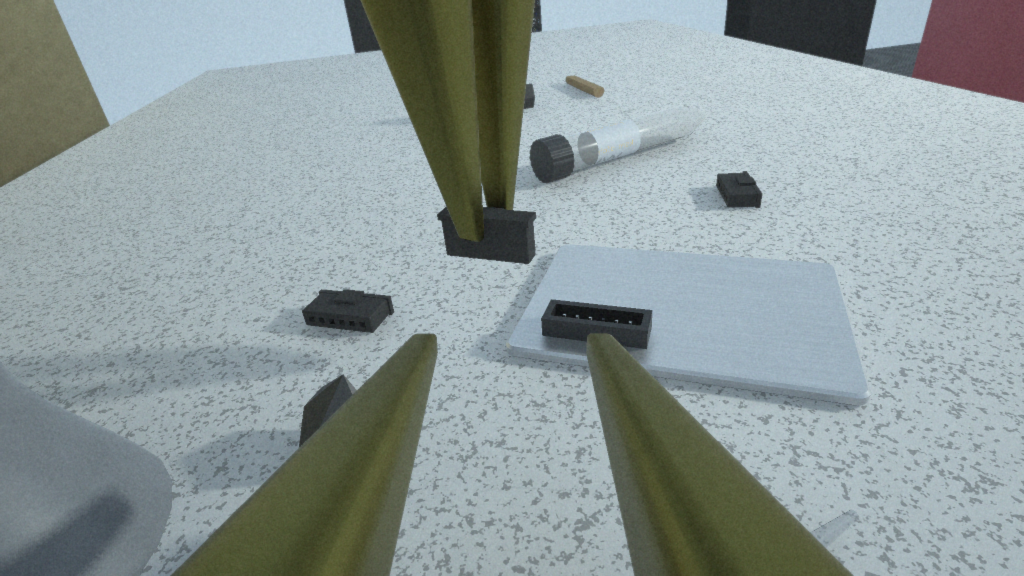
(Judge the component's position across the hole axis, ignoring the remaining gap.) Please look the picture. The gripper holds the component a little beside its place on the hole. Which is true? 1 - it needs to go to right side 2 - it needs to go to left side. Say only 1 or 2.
1
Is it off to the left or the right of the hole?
left
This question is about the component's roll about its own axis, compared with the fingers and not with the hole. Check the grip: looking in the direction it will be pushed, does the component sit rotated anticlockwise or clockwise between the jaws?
It sits rotated anticlockwise between the jaws.
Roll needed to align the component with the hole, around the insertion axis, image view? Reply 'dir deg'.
ccw 2
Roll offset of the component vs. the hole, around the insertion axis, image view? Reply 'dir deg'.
cw 2
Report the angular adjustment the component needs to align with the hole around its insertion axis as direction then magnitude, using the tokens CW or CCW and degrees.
CCW 2
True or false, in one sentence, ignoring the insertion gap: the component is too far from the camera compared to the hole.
True, it is too far from the camera.
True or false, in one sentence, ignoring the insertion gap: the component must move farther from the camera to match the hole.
False, it must not move farther from the camera.
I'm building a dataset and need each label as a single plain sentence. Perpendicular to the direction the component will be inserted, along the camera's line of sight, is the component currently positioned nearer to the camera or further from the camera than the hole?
It is positioned further from the camera.
